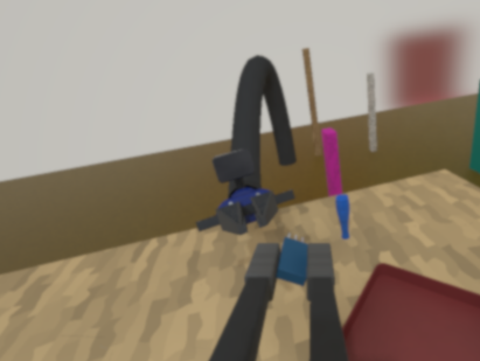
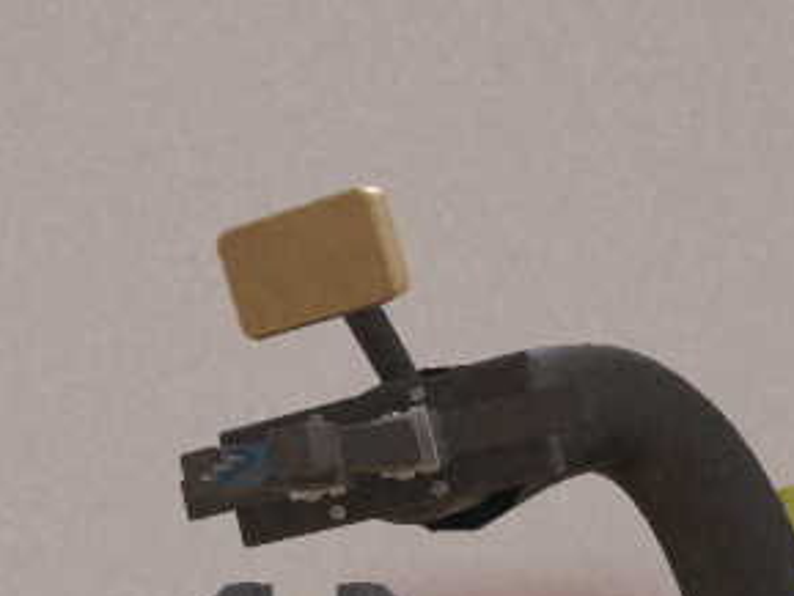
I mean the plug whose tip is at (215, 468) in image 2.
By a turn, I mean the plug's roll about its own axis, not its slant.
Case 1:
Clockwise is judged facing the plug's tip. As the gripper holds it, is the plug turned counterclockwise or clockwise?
Counterclockwise
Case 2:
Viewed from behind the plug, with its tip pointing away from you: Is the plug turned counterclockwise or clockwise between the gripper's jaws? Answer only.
Clockwise
